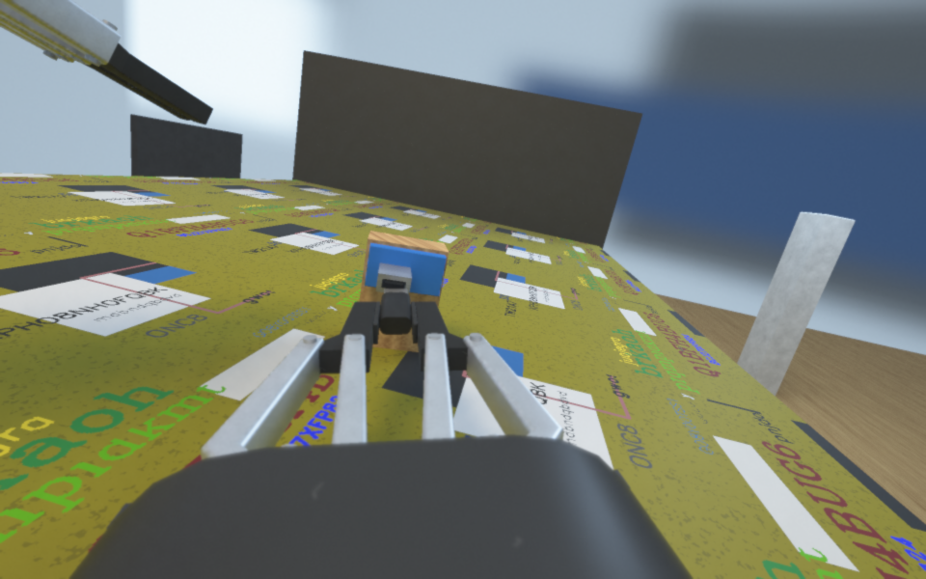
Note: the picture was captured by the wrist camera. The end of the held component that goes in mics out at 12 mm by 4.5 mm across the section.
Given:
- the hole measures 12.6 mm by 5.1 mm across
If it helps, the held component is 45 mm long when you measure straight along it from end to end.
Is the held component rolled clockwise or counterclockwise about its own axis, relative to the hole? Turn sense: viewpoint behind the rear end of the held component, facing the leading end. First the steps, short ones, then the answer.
Across its leading end, its midline runs from (384, 293) to (407, 293)
Matched to the hole, that would run from (384, 291) to (407, 294)
So it's rolled about 8° counterclockwise
So: counterclockwise
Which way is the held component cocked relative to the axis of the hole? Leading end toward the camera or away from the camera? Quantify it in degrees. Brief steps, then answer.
Leading end at (395, 293)
30 mm back along its center line: (395, 313)
If it were straight, that would be at (395, 313)
The difference has a component of 0.1 px toward the camera
At about 2.04 px/mm, that's 0.1 / 2.04 = 0.0 mm
Its rear end leans asin(0.0 / 30) = 0° that way
So: 0 degrees
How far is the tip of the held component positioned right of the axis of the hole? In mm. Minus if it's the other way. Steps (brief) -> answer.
Leading end at (395, 293), hole at (393, 284)
Gap along the axis ≈ 1.6 mm
Pushed straight in, it lands at (395, 292)
Its miss has a component of 2.4 px right
Scale that way ≈ 1.91 px/mm
Offset = 2.4 / 1.91 = 1.3 mm
So: +1.3
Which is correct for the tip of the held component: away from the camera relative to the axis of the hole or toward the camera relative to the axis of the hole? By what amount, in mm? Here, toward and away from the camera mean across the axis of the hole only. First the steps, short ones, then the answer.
Leading end at (395, 293), hole at (393, 284)
Gap along the axis ≈ 1.6 mm
Pushed straight in, it lands at (395, 292)
Its miss has a component of 7.3 px away from the camera
Scale that way ≈ 1.8 px/mm
Offset = 7.3 / 1.8 = 4.1 mm
So: 4.1 mm away
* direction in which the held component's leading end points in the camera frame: [-0.15, -0.30, 0.94]
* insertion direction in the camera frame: [-0.15, -0.30, 0.94]
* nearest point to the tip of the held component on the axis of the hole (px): (393, 285)
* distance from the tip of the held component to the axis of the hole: 4.2 mm
